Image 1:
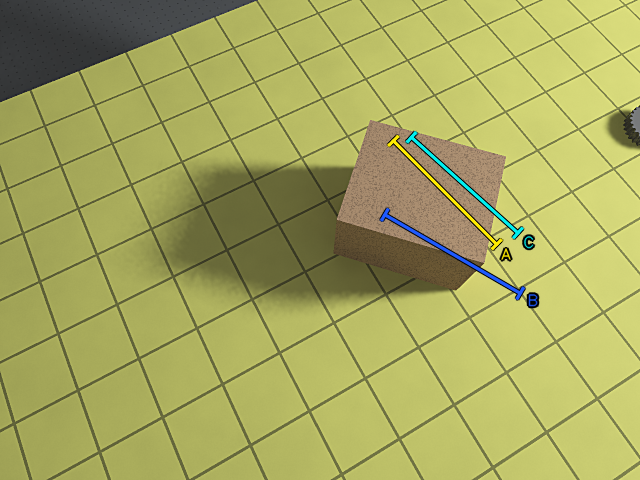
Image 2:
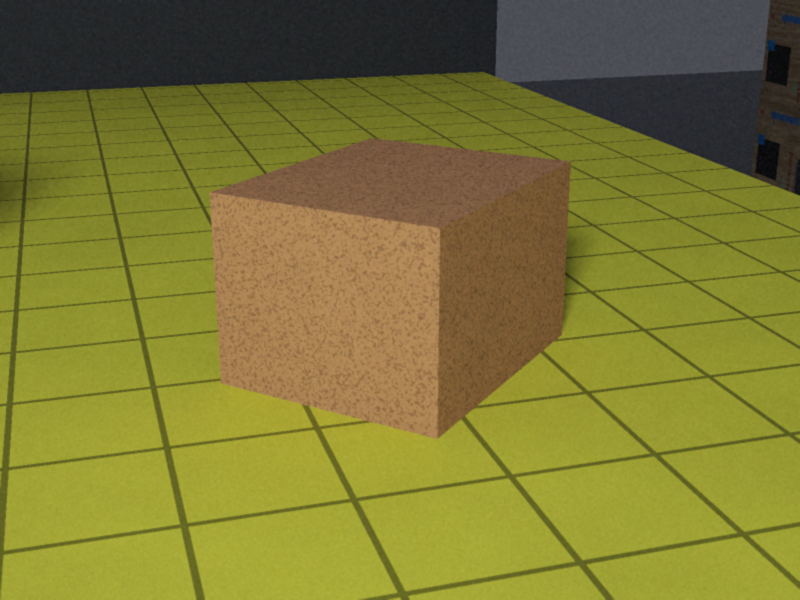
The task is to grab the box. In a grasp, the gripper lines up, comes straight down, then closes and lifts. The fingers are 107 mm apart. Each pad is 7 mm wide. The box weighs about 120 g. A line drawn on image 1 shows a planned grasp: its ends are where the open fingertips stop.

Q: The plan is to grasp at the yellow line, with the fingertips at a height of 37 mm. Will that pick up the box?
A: No
